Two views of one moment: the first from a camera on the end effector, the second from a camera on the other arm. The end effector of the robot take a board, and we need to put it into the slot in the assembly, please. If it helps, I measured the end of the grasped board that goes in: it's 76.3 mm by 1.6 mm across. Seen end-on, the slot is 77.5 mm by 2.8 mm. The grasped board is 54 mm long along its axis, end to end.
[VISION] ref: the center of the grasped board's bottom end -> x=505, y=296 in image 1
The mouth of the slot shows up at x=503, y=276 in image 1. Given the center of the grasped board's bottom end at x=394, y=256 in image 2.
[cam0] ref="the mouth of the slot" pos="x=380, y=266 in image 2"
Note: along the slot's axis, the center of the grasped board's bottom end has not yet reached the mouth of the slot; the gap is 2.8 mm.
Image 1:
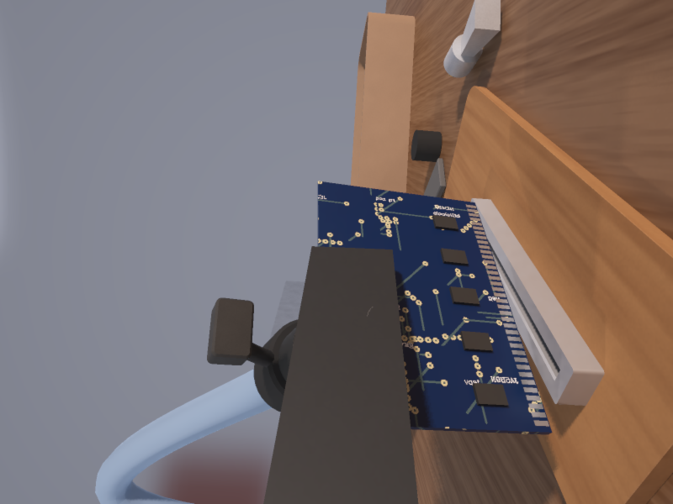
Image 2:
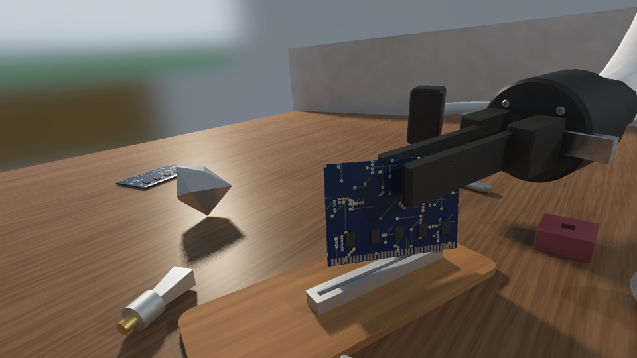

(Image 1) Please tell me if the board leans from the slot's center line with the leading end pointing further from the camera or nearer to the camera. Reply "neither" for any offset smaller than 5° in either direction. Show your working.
If it were straight, the board would be seen about 66° from end-on
It's seen about 59° from end-on
Its back end leans 66 - 59 = 7° nearer to the camera, so its leading end points further from the camera
Answer: further

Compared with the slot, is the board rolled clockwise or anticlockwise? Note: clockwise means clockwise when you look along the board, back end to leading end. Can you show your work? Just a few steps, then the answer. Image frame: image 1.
Across its leading end, its midline runs from x=475, y=207 to x=548, y=426
Matched to the slot, that would run from x=463, y=231 to x=573, y=402
So it's rolled about 17° clockwise
Answer: clockwise

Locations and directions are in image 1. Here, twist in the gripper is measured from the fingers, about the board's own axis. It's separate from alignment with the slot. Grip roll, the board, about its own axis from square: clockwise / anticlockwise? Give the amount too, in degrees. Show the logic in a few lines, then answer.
Across its leading end, its midline runs from x=475, y=207 to x=548, y=426
Square in the fingers, that would run from x=463, y=232 to x=574, y=401
So it's rolled about 17° clockwise
Answer: clockwise, 17°

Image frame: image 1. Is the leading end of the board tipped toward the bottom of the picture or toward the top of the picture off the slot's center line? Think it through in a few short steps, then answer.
Leading end at x=505, y=296
30 mm back along its center line: x=405, y=287
If it were straight, that would be at x=401, y=290
The difference has a component of 3.7 px toward the top of the picture
At about 3.59 px/mm, that's 3.7 / 3.59 = 1.0 mm
Its back end leans asin(1.0 / 30) = 2° that way, so its leading end points toward the bottom of the picture
Answer: down

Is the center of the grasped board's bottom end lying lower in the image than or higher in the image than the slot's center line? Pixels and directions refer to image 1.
lower

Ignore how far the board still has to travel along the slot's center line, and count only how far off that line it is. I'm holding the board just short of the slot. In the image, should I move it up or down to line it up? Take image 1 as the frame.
up

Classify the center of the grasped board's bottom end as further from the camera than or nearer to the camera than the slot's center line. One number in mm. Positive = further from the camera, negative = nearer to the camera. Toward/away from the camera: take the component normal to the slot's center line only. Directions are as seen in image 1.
-8.2

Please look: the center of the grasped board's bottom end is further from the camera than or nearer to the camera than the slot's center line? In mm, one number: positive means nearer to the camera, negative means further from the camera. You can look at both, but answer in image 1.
8.2

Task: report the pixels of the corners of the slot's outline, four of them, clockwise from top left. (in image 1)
x=472, y=213, x=557, y=367, x=553, y=376, x=470, y=220

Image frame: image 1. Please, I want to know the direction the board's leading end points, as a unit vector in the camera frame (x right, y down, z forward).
[0.98, 0.11, 0.18]

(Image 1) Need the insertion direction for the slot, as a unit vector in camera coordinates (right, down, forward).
[1.00, 0.07, 0.04]

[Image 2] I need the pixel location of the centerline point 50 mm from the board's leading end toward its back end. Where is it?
x=394, y=167

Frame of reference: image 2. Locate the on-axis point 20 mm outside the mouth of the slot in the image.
x=379, y=233

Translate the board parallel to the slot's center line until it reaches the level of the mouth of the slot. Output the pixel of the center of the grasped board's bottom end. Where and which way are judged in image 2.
x=394, y=260

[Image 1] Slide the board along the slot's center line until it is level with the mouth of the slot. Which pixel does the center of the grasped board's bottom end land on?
x=514, y=297

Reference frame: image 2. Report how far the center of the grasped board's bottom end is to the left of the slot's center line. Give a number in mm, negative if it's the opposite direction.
-7.7

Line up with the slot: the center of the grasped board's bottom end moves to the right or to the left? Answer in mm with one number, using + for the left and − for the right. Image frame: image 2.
7.7
